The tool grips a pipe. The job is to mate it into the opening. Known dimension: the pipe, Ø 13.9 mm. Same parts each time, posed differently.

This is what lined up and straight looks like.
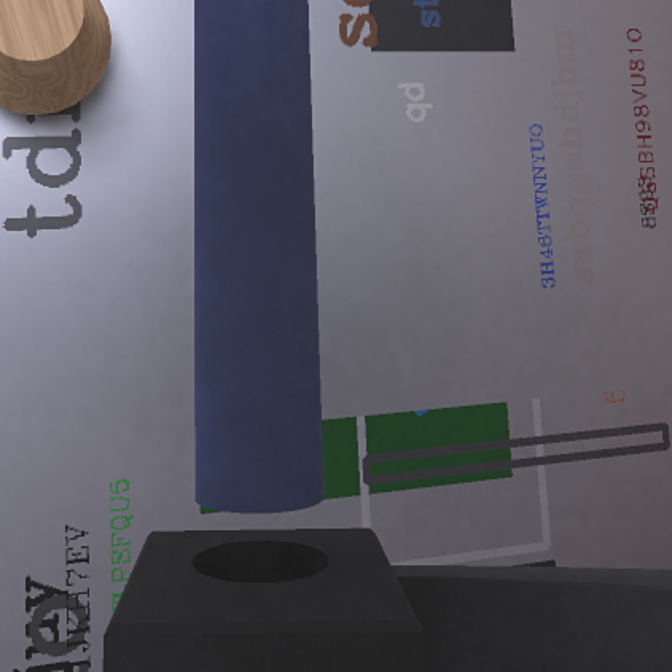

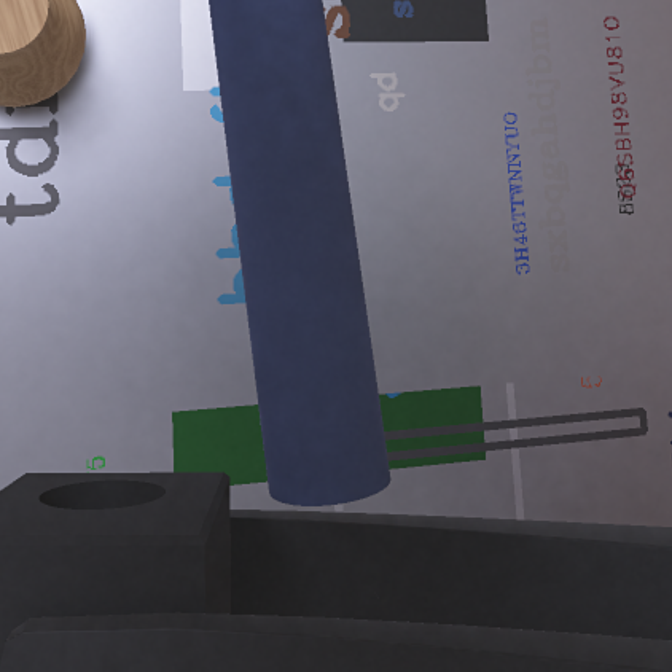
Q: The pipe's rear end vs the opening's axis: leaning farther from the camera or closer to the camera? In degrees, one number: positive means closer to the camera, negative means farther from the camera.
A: 4

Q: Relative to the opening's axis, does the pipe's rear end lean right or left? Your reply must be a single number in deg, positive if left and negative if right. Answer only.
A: 7

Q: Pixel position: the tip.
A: (329, 484)

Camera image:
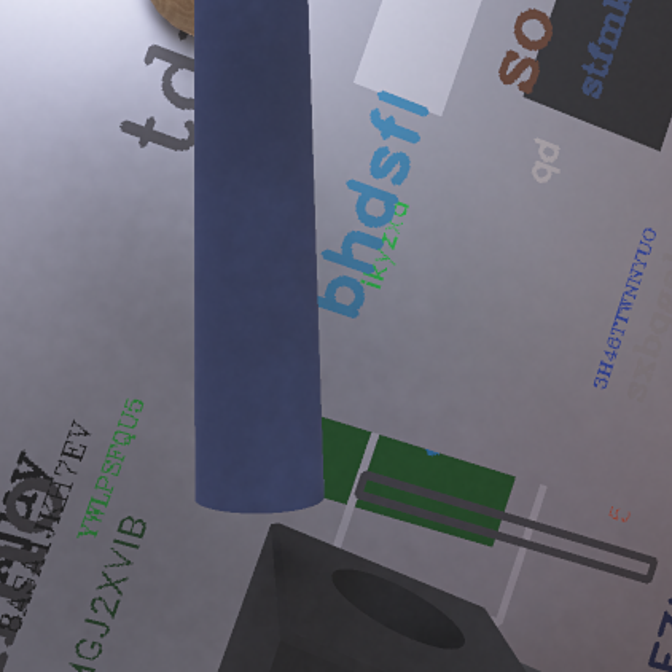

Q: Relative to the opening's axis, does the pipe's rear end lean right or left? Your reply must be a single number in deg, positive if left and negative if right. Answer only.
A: 22

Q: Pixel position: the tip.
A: (259, 497)
